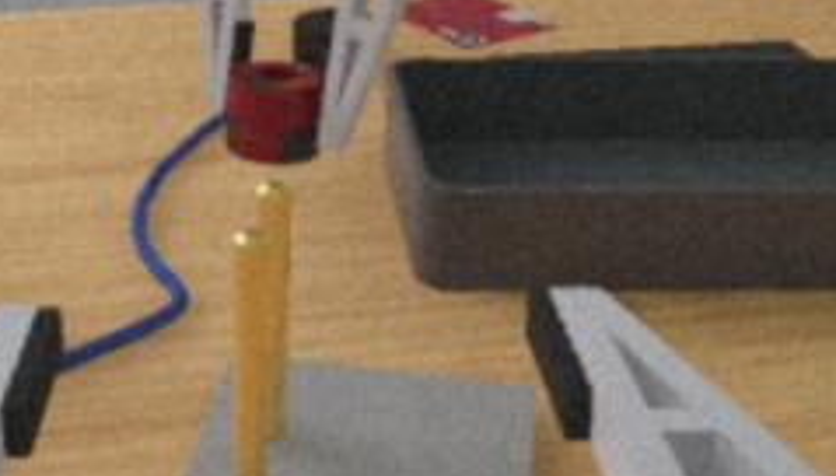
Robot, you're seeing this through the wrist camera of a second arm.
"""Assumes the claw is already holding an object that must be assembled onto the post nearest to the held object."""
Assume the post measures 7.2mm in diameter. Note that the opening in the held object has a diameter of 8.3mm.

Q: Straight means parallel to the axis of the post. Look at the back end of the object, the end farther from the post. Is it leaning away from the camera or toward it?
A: Away
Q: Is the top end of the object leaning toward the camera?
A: No
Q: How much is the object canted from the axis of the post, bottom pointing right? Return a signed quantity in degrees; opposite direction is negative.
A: -3
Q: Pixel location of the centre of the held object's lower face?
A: (273, 149)
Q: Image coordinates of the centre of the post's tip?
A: (274, 183)
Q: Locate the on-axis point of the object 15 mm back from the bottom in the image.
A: (277, 79)
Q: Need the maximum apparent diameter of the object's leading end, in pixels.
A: 95 px
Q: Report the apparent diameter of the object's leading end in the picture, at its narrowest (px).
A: 32 px
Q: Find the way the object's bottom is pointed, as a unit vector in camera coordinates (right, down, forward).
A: [-0.07, 0.92, 0.38]
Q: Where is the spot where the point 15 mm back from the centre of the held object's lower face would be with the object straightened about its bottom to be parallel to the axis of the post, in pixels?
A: (274, 81)
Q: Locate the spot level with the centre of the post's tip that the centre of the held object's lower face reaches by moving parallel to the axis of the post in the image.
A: (272, 178)
